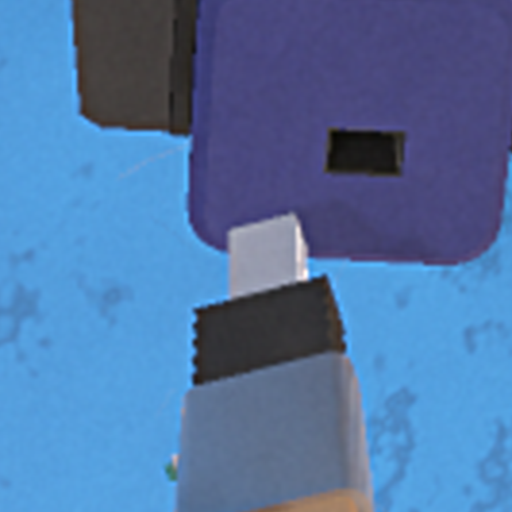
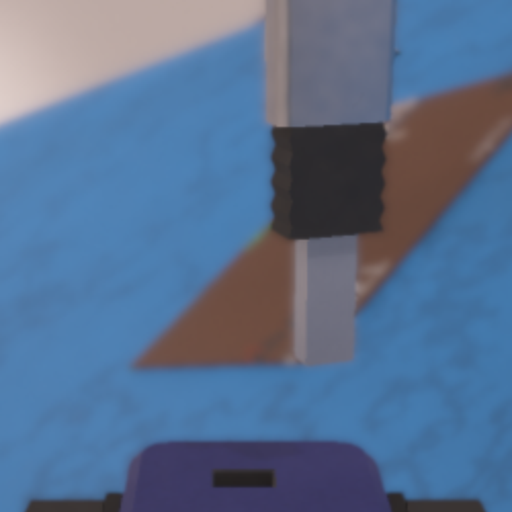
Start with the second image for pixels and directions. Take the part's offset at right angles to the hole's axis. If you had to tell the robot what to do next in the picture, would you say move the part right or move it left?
I'd say move it left.
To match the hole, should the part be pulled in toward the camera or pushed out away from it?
Pulled in
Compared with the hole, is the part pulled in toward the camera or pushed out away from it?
Pushed out
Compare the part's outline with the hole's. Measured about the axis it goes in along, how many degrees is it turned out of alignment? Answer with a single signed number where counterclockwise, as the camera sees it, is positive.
+20 degrees
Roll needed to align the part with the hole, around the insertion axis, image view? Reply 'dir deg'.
cw 20
